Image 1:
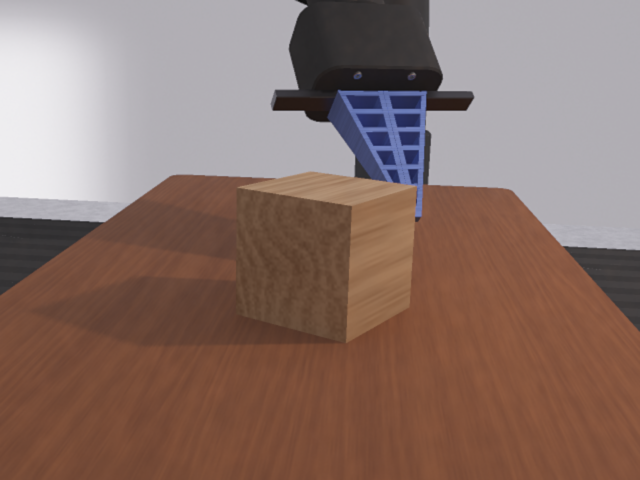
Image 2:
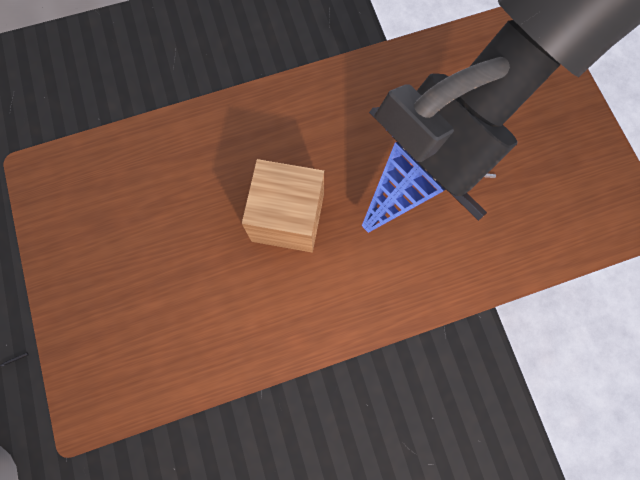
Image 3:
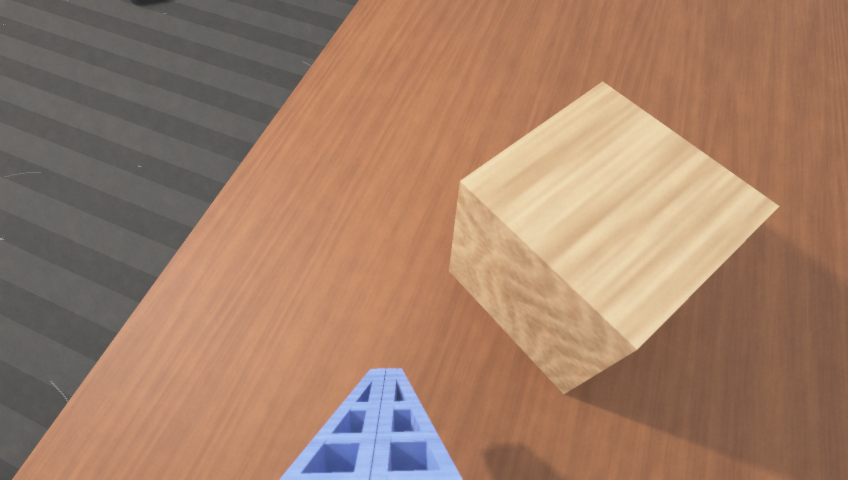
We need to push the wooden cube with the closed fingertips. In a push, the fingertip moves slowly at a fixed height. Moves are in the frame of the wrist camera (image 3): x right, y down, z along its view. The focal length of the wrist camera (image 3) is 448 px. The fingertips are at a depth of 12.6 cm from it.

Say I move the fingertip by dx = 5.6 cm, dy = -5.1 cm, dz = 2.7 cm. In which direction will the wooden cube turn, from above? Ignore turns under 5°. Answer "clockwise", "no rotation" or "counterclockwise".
clockwise
